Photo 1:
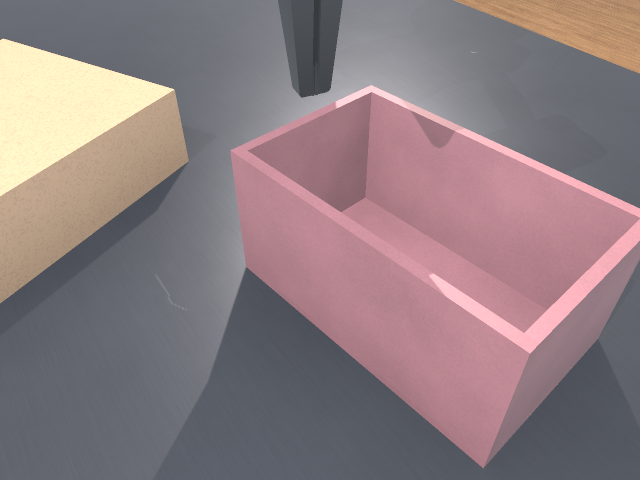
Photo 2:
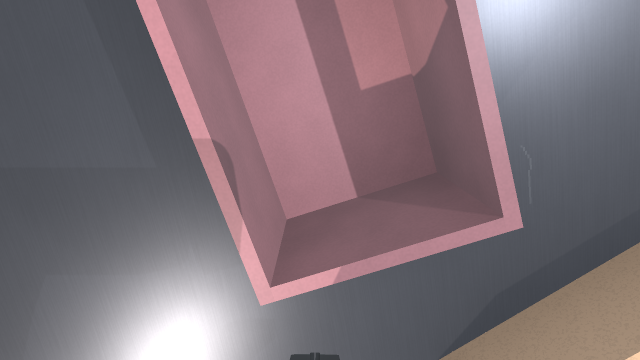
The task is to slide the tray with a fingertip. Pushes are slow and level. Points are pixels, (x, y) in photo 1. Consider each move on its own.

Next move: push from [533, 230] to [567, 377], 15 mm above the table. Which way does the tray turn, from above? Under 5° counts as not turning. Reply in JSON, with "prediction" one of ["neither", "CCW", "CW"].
{"prediction": "CW"}

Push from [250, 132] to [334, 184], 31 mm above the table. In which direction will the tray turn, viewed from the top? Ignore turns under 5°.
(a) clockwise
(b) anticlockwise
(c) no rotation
c

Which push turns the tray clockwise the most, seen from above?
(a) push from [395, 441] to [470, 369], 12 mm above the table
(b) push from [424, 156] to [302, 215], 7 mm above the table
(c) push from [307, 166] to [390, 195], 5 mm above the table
(c)
